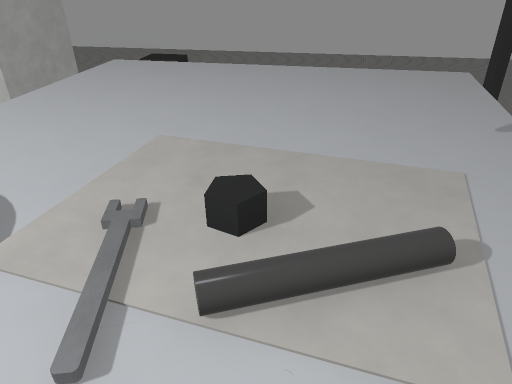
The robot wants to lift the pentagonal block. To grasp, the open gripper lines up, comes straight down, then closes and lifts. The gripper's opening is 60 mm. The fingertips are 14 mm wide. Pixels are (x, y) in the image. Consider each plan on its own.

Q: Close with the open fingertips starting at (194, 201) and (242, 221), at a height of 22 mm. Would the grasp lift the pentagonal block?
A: Yes

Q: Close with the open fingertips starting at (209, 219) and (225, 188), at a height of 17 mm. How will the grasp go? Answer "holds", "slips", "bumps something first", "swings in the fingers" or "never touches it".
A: holds

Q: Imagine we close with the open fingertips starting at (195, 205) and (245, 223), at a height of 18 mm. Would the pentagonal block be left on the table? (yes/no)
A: no

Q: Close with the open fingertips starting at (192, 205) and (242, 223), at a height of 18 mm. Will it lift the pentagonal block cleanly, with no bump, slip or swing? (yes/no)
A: yes

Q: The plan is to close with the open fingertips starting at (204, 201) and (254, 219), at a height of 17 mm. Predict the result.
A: It's held firmly, and lifts cleanly.

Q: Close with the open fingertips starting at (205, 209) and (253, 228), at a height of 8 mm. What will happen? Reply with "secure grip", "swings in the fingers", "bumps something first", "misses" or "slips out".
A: secure grip
